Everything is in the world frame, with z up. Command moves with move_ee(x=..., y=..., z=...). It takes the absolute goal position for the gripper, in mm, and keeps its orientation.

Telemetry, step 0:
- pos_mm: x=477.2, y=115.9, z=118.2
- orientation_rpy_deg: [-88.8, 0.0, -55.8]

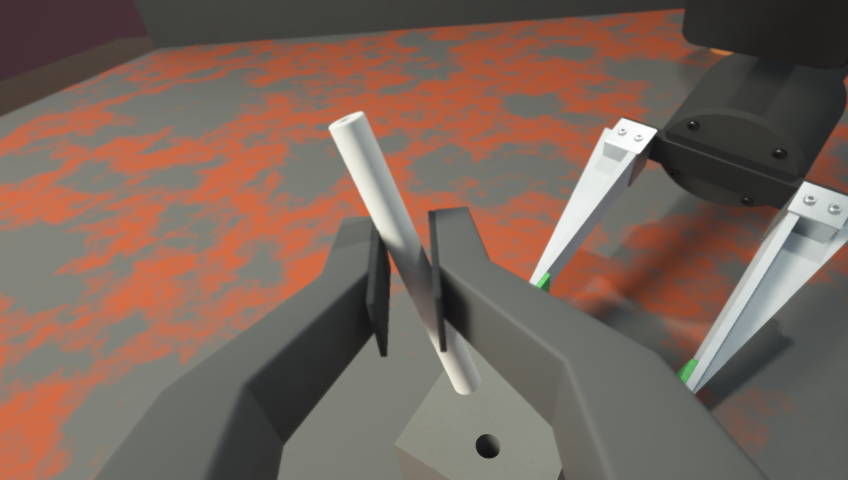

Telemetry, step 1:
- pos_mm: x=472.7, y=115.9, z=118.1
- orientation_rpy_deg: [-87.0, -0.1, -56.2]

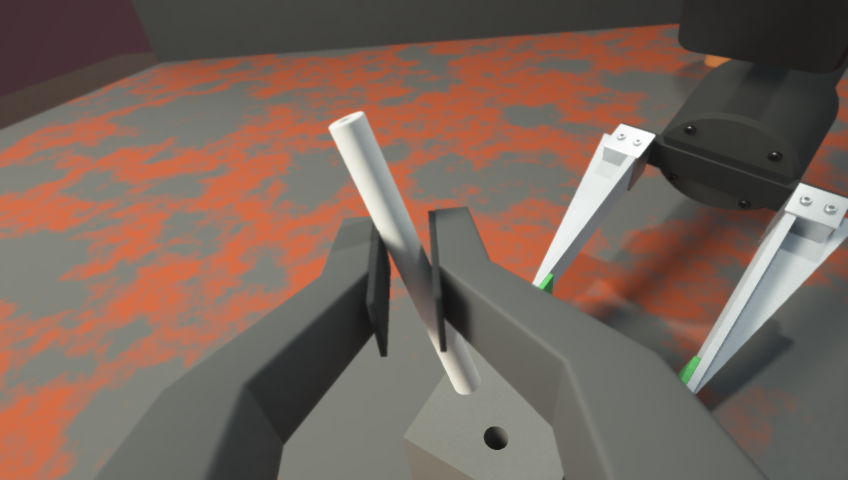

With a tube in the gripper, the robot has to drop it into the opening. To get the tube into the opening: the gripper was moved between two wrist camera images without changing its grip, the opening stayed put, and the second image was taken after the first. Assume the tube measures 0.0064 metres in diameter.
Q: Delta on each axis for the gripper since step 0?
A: x=-4.5, y=0.0, z=-0.1
